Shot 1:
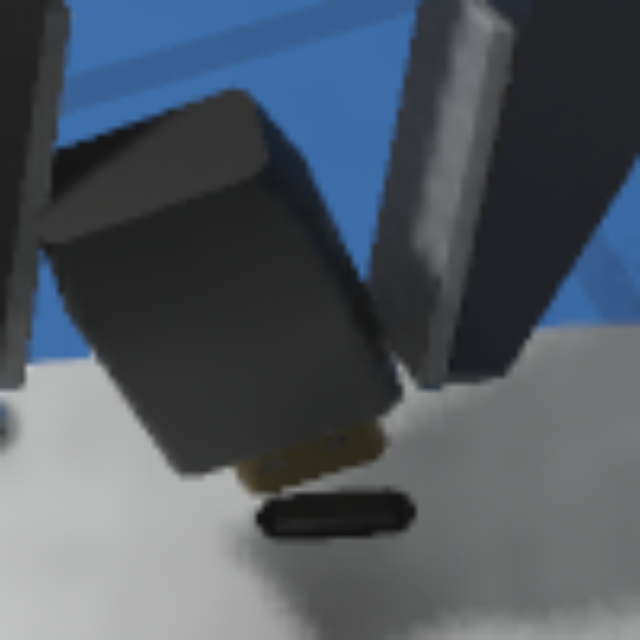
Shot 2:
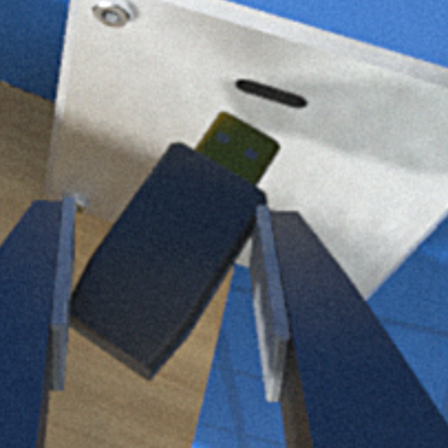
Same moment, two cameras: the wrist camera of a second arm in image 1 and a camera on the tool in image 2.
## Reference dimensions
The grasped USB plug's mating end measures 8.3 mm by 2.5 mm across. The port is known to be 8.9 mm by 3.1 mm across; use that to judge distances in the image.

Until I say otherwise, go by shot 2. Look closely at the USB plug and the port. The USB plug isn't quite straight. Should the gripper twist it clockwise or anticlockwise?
clockwise
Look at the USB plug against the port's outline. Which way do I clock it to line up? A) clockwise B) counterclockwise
A
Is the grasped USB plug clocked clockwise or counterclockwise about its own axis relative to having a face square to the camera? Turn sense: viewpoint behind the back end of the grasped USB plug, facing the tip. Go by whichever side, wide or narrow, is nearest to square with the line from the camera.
Counterclockwise
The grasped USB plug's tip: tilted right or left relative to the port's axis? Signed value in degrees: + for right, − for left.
17
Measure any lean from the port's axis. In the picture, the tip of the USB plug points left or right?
right
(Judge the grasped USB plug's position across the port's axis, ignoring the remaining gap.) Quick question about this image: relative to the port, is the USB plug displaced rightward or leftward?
It's displaced leftward.
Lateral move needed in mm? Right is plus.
1 mm
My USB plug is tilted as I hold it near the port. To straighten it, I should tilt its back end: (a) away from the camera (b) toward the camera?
b
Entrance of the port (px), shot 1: [336, 514]
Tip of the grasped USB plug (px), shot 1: [315, 461]
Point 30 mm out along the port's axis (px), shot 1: [360, 166]
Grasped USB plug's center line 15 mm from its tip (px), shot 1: [238, 327]
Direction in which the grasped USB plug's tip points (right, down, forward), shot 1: [0.31, 0.51, 0.80]
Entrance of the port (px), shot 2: [271, 93]
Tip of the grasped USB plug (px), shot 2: [250, 129]
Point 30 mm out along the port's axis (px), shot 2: [214, 333]
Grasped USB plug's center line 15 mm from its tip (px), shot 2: [182, 231]
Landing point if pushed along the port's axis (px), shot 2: [259, 90]
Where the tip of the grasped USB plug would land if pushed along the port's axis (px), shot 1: [311, 516]
